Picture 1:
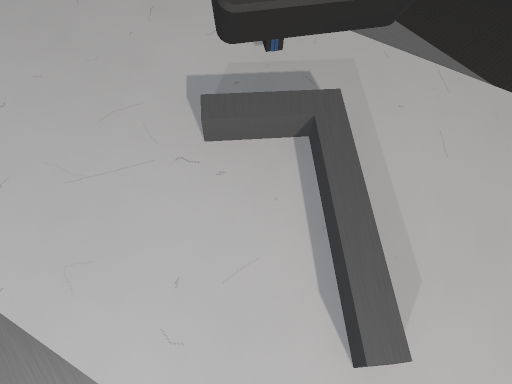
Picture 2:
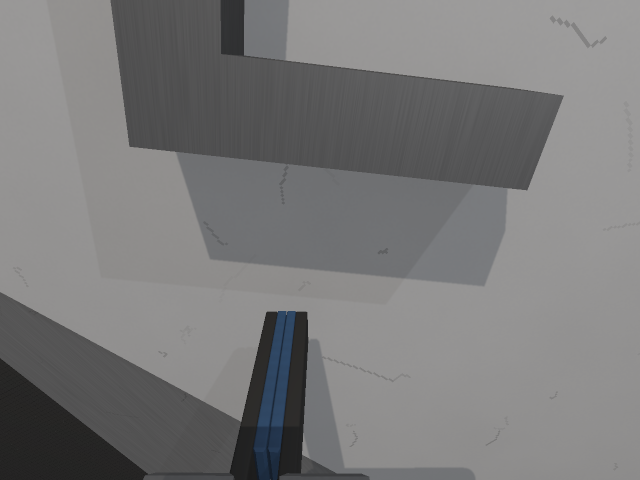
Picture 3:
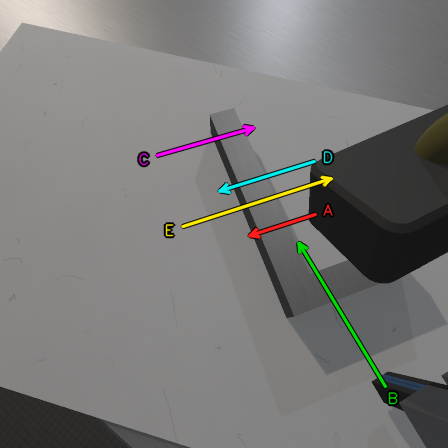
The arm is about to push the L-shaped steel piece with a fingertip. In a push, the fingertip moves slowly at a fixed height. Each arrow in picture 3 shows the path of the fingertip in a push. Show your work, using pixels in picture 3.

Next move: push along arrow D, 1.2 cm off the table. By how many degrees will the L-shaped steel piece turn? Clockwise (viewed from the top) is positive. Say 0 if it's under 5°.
Center of mass: (286, 224)
Path: (314, 161) to (220, 190)
Looking along the push, its line passes 3.4 cm right of the center of mass.
Pushing on the right turns it counterclockwise.
Answer: -24
